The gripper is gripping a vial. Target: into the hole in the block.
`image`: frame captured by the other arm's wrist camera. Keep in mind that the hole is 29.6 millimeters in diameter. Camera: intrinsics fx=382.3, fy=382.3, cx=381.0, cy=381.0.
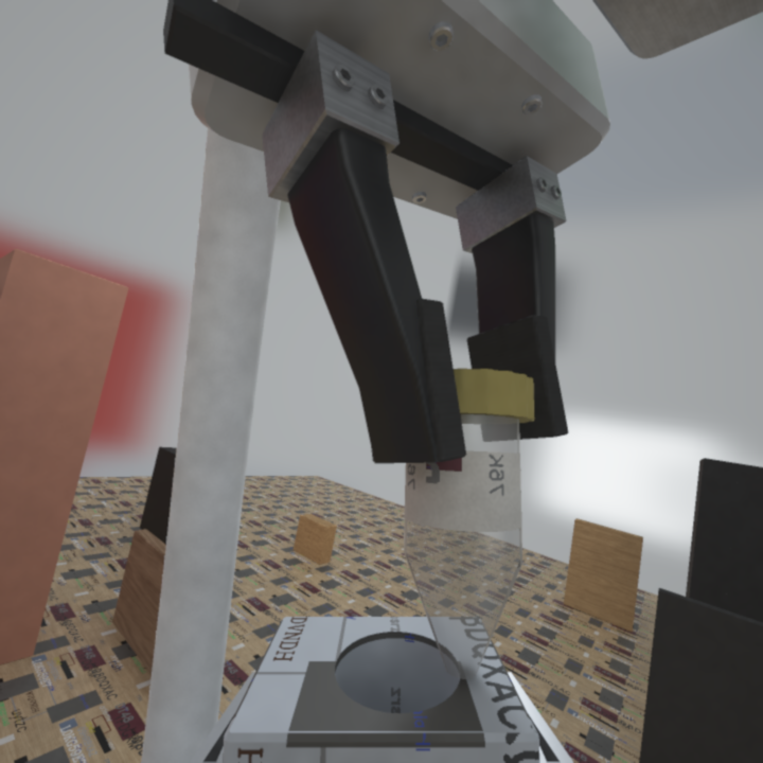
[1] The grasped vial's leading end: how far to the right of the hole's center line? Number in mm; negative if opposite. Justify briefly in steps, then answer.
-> Tip at [461, 670], hole at [397, 665]
Gap along the axis ≈ 0.7 mm
Pushed straight in, it lands at [461, 673]
Its miss has a component of 64.2 px to the right
Scale that way ≈ 4.31 px/mm
Offset = 64.2 / 4.31 = 14.9 mm
So: 14.9
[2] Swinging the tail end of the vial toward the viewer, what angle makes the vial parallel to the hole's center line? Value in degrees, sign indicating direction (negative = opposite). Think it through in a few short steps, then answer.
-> If it were straight, the vial would be seen about 59° from end-on
It's seen about 64° from end-on
Its tail end leans 64 - 59 = 5° away from the viewer, so its tip points toward the viewer
So: 5
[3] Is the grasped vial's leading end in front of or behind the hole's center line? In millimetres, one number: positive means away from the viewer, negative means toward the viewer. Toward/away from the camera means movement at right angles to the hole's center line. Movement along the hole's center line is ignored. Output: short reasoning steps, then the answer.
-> Tip at [461, 670], hole at [397, 665]
Gap along the axis ≈ 0.7 mm
Pushed straight in, it lands at [461, 673]
Its miss has a component of 2.9 px toward the viewer
Scale that way ≈ 2.77 px/mm
Offset = 2.9 / 2.77 = 1.0 mm
So: -1.0
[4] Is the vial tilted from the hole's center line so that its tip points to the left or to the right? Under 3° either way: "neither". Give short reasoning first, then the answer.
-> Tip at [461, 670]
50 mm back along its center line: [461, 450]
If it were straight, that would be at [456, 451]
The difference has a component of 5.9 px to the right
At about 4.09 px/mm, that's 5.9 / 4.09 = 1.4 mm
Its tail end leans asin(1.4 / 50) = 2° that way, so its tip points to the left
So: neither
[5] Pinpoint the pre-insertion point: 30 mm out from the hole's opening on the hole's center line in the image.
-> [396, 535]
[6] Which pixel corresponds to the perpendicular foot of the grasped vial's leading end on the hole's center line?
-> [397, 662]
